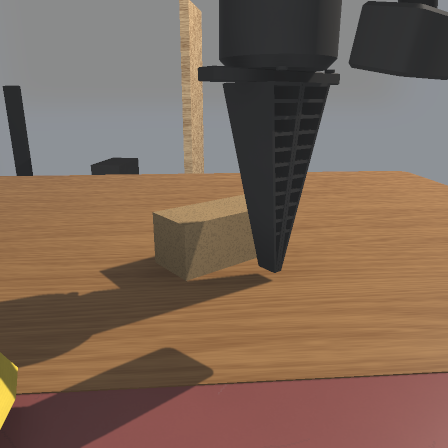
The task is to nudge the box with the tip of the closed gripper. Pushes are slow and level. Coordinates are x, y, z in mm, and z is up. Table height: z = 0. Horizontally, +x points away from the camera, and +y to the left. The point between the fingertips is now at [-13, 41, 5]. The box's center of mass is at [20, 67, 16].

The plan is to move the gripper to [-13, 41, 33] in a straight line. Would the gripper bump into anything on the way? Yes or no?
No
